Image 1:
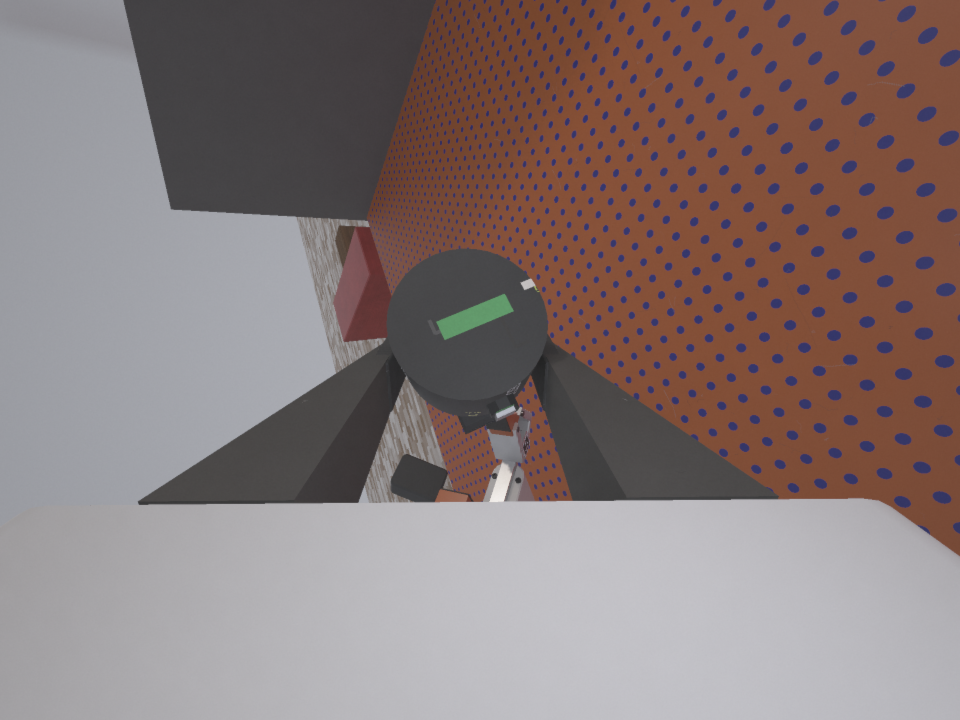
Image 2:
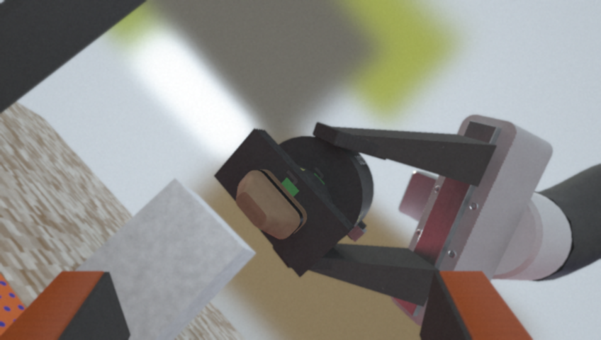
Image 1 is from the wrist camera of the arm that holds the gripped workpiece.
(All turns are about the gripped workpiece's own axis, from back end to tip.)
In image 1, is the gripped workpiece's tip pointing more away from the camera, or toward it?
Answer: Away

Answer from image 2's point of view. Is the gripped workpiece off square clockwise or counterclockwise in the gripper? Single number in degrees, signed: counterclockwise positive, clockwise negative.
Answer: -24

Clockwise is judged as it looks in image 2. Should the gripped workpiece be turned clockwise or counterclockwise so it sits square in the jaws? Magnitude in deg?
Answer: Counterclockwise, 24°
